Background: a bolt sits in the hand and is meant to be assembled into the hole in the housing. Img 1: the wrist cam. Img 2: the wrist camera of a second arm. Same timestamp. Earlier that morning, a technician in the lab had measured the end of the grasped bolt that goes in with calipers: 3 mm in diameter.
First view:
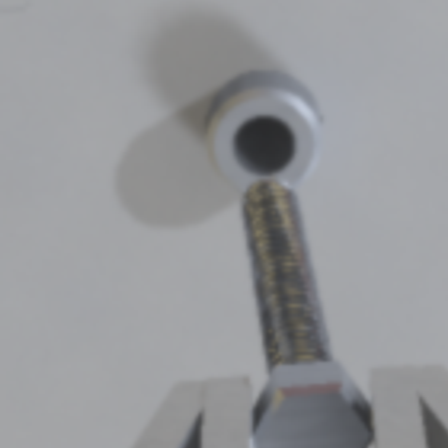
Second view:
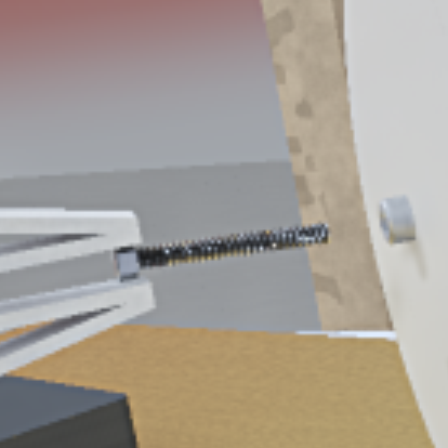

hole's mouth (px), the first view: (264, 145)
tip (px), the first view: (269, 203)
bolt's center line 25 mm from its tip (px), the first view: (310, 417)
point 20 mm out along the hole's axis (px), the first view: (267, 289)
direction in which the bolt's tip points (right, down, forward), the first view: [-0.11, -0.23, 0.97]
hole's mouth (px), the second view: (383, 222)
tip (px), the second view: (327, 232)
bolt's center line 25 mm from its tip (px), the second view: (131, 259)
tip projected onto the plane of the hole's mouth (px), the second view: (384, 221)
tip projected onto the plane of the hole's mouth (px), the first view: (268, 152)
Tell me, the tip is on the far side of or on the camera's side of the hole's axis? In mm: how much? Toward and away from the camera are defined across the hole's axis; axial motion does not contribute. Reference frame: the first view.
0 mm
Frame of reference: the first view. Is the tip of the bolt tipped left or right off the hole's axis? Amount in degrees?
left, 3°
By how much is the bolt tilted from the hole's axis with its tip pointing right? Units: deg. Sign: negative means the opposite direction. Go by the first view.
-3
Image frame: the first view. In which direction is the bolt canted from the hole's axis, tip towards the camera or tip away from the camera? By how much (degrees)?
towards, 1°
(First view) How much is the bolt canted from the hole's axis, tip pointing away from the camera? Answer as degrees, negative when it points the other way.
-1
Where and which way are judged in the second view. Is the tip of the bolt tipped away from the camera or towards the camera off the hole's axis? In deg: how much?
away, 1°
